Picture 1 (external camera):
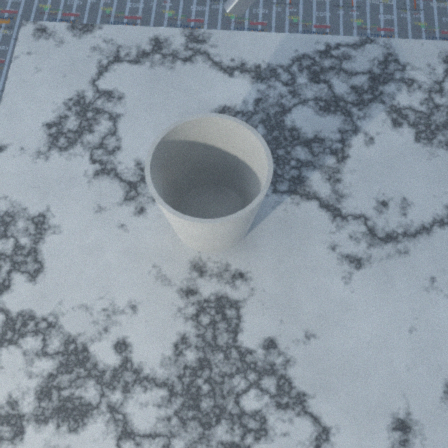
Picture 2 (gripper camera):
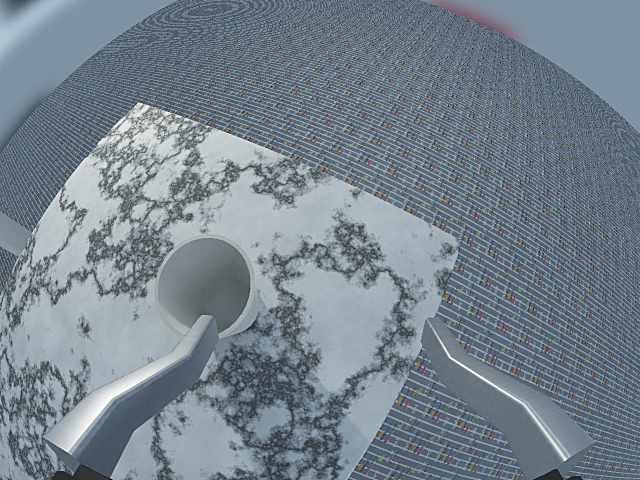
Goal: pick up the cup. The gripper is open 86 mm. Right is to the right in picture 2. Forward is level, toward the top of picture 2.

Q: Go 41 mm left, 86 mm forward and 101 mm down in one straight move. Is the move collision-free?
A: No
